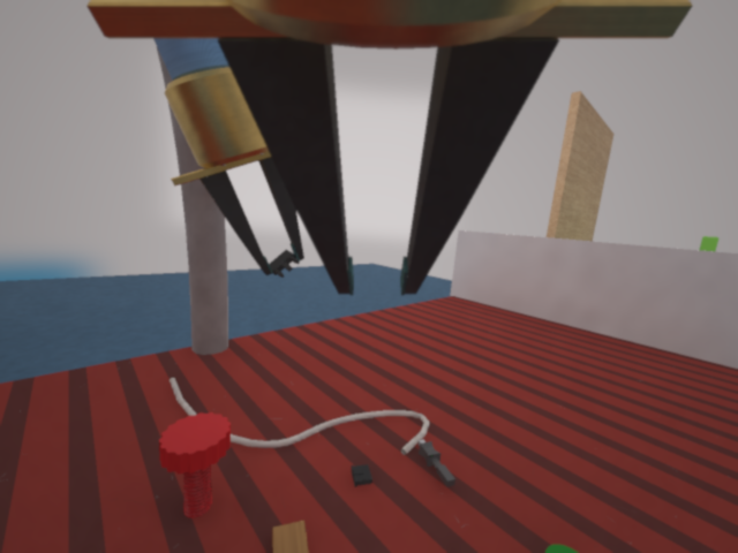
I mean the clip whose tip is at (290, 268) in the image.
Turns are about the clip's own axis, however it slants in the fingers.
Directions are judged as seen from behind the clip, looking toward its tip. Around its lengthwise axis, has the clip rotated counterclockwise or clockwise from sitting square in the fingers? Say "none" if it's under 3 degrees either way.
Clockwise
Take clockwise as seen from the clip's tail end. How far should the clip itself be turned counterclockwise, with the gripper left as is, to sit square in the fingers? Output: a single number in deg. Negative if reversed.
17.2
